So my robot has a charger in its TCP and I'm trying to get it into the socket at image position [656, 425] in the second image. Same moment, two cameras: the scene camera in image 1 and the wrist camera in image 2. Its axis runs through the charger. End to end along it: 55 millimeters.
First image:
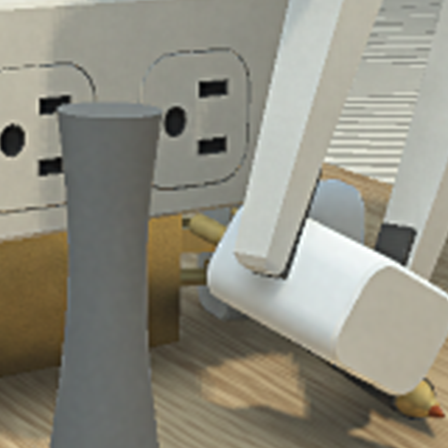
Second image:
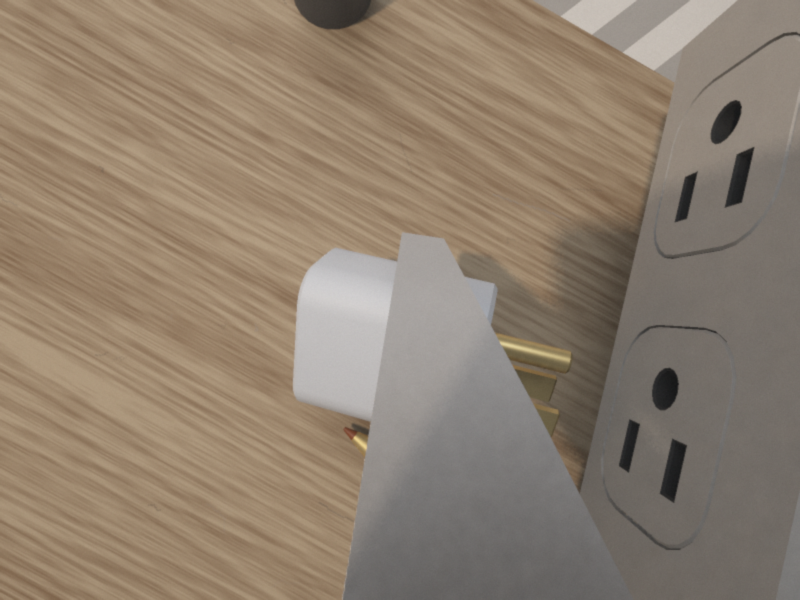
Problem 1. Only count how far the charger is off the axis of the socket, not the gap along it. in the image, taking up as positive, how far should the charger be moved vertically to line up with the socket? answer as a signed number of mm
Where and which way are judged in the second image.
-2.7 mm
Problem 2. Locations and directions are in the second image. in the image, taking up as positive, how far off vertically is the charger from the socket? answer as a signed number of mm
+2.7 mm
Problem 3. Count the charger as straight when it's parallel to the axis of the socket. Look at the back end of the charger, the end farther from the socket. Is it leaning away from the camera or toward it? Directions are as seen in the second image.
Away
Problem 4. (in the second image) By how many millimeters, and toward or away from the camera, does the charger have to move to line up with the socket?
23.4 mm toward the camera.
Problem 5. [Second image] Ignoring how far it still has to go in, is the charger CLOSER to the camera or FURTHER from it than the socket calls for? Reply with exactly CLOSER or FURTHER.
FURTHER
